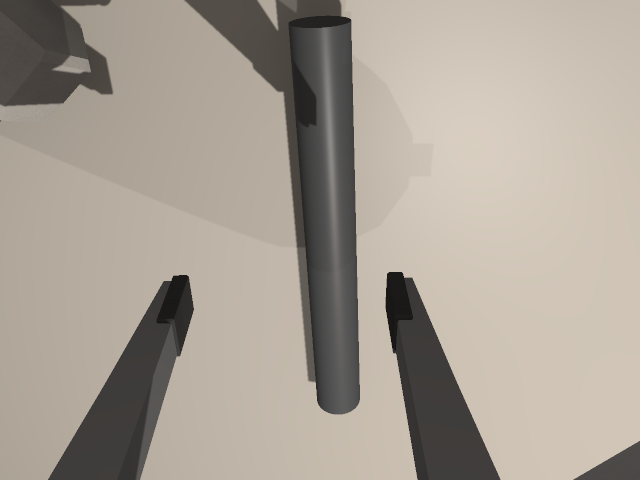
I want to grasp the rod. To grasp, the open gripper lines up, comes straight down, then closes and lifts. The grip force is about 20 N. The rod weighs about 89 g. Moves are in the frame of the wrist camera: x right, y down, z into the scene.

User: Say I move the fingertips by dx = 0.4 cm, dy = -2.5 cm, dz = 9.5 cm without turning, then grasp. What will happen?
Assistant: It's held firmly, and lifts cleanly.

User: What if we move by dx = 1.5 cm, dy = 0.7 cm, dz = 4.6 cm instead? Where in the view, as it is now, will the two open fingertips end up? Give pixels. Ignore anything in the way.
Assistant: (256, 300) and (411, 297)

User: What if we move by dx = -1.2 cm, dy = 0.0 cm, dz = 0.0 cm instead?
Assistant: (154, 292) and (349, 289)

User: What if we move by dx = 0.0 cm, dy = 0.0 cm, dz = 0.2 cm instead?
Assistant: (192, 292) and (385, 289)

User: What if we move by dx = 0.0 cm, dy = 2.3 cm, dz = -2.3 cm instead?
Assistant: (173, 385) and (395, 382)

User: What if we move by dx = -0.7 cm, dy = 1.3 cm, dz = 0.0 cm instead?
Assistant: (168, 334) and (363, 331)

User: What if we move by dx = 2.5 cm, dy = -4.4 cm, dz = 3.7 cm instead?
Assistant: (278, 168) and (440, 165)
